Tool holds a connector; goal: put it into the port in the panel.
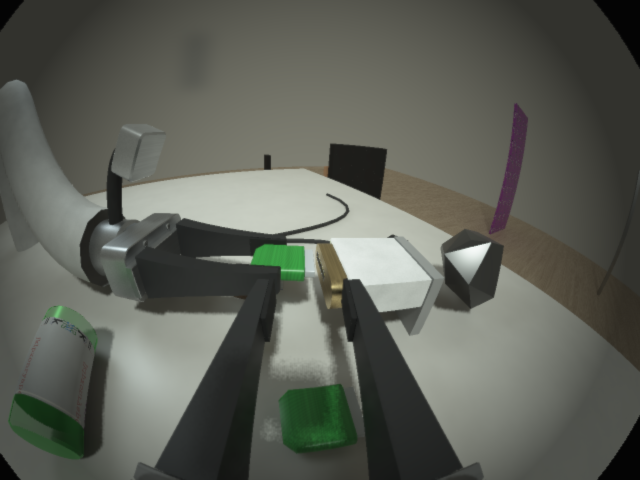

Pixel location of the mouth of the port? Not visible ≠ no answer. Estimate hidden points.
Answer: (320, 264)

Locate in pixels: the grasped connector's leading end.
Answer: (313, 262)

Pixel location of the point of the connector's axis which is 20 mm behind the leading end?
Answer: (285, 261)

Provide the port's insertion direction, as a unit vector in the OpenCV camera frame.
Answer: [0.99, -0.01, 0.14]

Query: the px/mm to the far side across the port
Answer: 0.3

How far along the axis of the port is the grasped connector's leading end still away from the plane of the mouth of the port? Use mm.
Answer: 4.8 mm

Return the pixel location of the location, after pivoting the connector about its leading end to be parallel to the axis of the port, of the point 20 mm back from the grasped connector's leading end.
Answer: (285, 263)

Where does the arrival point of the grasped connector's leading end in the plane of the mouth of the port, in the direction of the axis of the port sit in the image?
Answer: (320, 262)

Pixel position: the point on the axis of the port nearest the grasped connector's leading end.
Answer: (313, 264)

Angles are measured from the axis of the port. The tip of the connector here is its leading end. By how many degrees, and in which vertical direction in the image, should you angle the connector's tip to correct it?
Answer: 3° up

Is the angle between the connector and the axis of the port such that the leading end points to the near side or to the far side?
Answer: Near side

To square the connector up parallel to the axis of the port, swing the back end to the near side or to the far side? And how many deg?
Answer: Near side, 5°

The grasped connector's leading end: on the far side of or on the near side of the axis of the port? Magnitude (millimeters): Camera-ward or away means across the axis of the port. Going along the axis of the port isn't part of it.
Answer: Hard to tell from this view: somewhere between 7.0 mm to the near side and 10.0 mm to the far side. I'd look again from closer, or from another side.

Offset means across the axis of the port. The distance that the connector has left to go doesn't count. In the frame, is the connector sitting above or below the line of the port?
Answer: Above
